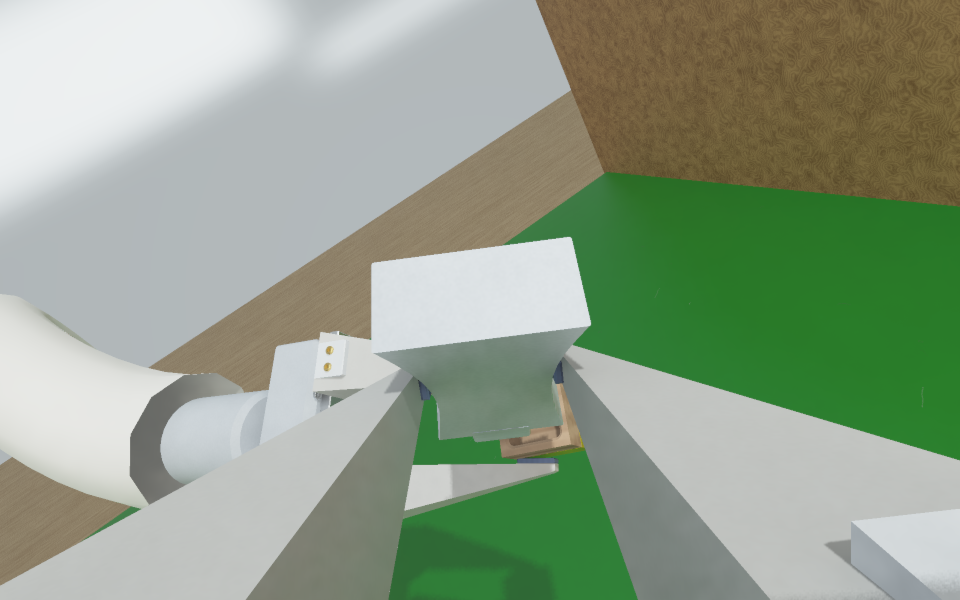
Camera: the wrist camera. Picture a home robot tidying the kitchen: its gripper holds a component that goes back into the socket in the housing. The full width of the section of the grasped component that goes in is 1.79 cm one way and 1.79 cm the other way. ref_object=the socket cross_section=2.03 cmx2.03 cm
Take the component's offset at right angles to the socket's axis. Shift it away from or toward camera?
Away
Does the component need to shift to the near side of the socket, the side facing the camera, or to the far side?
far
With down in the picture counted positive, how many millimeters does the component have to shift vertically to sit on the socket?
-2.6 mm
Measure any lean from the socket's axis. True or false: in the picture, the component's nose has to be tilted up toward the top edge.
True
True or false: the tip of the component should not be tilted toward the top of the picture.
False
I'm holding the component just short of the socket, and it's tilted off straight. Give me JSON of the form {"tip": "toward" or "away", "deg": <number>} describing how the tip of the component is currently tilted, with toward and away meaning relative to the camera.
{"tip": "away", "deg": 20.8}
